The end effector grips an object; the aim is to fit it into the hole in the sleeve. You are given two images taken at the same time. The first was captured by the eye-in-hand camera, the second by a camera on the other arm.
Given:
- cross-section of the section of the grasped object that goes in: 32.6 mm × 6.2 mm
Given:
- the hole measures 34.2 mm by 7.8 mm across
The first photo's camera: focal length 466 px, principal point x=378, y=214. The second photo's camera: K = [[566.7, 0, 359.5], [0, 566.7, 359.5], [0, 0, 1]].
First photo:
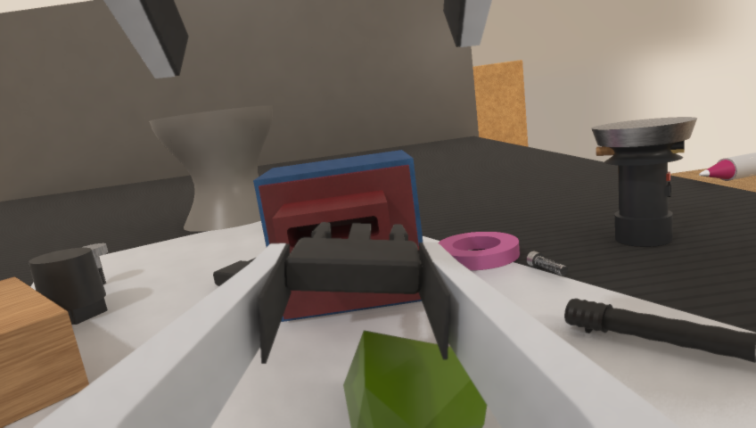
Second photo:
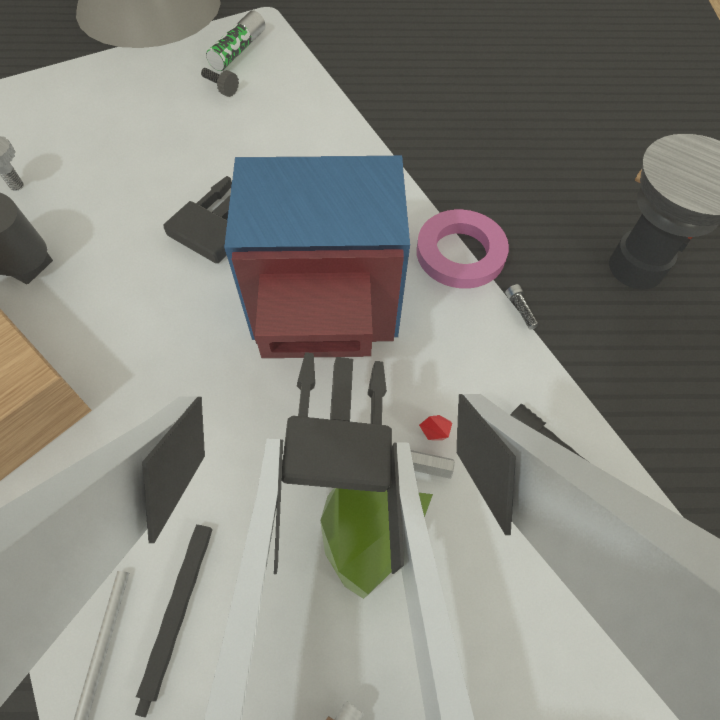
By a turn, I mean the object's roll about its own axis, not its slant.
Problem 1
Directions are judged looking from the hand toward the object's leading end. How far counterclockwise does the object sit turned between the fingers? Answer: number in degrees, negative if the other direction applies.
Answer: -1
